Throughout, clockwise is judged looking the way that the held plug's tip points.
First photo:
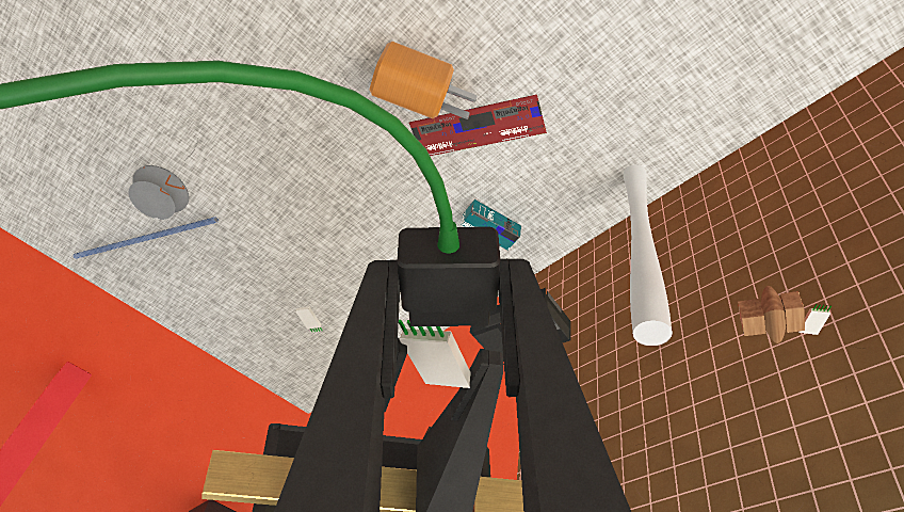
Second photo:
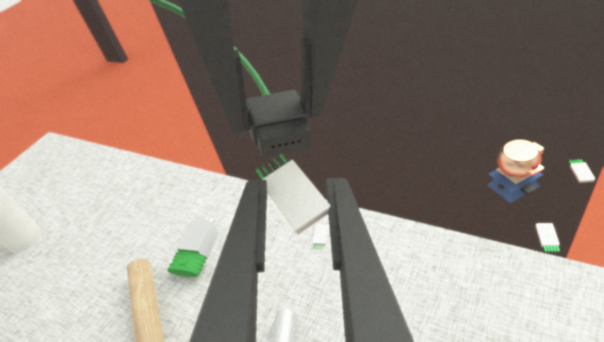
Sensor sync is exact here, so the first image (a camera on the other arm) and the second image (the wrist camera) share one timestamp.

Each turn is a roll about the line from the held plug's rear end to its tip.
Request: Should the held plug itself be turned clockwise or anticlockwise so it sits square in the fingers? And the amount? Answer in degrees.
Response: 15 degrees clockwise

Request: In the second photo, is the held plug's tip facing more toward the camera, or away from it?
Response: Away

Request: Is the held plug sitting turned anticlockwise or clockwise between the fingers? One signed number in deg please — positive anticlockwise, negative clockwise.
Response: 15
